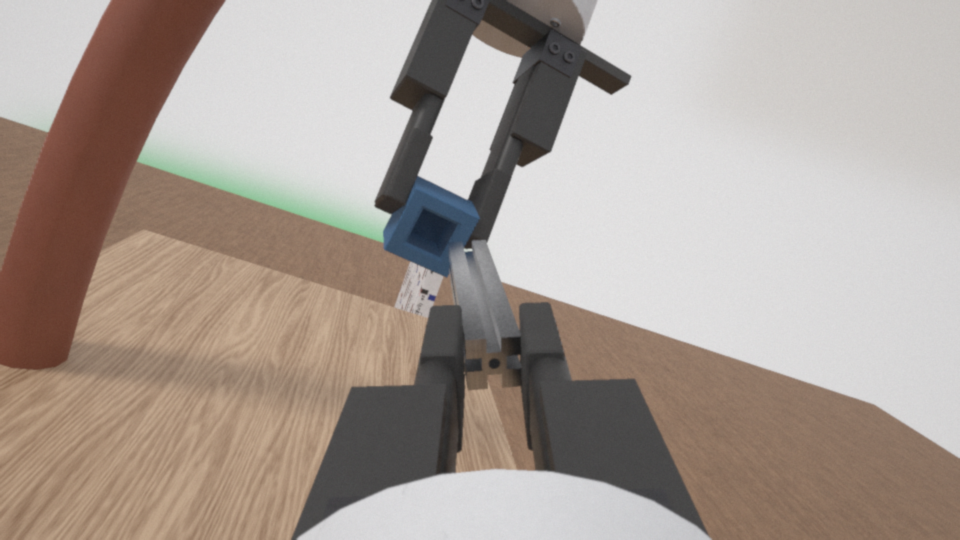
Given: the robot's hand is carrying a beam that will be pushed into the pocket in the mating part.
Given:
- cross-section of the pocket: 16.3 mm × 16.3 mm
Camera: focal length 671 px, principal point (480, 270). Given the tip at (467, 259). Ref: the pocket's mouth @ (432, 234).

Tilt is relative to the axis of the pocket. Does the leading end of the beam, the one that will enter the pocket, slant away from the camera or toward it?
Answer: away
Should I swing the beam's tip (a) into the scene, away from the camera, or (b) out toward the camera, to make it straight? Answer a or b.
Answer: b
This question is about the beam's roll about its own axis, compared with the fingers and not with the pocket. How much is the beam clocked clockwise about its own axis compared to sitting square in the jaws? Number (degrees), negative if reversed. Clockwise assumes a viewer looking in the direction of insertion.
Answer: 0
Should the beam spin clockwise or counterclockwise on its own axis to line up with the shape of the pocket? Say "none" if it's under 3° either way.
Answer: Clockwise
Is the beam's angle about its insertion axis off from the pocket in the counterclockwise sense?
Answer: Yes.
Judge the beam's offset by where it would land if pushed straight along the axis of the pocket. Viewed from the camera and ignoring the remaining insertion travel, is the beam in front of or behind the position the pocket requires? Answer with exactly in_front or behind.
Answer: behind
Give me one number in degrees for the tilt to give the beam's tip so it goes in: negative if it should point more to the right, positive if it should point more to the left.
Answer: +2°
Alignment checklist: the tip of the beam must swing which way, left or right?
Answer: left
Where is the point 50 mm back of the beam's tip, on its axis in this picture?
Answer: (479, 305)
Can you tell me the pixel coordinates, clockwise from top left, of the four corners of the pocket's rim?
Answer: (423, 209), (458, 225), (440, 258), (405, 242)
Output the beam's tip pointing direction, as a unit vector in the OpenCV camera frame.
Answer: [-0.09, -0.32, 0.94]
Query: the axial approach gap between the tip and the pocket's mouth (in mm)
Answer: 18.7 mm
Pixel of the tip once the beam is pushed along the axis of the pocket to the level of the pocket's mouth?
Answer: (462, 243)
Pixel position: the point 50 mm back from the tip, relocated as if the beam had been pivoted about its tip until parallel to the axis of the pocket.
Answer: (487, 312)
